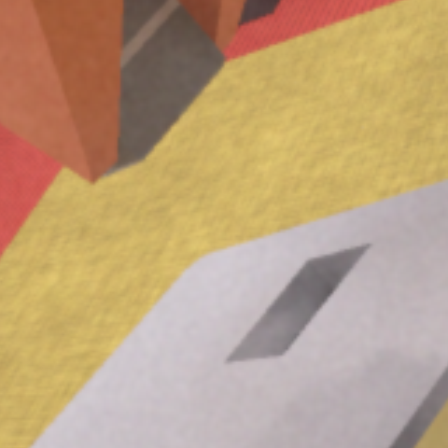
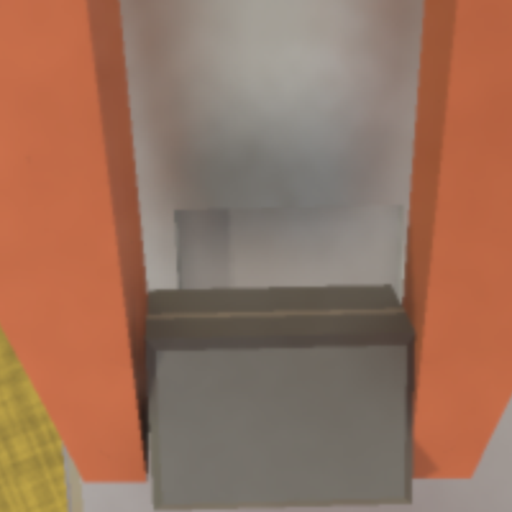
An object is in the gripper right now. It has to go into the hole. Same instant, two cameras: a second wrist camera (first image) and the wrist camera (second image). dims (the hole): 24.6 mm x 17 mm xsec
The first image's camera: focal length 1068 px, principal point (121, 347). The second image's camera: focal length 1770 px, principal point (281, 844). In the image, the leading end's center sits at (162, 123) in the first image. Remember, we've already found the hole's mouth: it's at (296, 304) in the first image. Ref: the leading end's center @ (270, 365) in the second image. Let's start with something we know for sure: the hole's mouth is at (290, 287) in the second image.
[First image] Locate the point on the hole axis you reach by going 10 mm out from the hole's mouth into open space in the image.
(256, 257)
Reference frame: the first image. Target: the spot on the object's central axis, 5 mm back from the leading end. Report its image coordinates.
(140, 97)
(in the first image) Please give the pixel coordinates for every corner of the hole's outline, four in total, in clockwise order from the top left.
(308, 259), (372, 242), (283, 355), (223, 363)
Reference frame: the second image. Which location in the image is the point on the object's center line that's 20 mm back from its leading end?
(282, 423)
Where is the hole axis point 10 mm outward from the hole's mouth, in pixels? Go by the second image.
(290, 311)
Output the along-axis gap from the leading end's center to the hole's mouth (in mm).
35.1 mm
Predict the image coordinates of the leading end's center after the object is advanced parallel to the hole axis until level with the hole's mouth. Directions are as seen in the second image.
(270, 274)
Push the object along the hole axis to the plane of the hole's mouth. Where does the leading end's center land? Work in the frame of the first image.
(309, 293)
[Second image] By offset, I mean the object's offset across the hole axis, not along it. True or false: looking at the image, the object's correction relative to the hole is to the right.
True
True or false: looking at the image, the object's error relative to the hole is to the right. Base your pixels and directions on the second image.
False
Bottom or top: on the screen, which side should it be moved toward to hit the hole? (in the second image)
bottom
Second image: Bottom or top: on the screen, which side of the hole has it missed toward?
top
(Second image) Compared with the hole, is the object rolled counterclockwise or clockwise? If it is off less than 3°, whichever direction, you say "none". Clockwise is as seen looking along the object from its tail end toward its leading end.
none
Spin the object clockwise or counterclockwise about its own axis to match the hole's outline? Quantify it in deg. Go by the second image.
counterclockwise, 1°
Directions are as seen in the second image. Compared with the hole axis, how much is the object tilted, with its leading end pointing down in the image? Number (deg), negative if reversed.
2
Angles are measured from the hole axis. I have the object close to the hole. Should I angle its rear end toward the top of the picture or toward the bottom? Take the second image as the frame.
Bottom
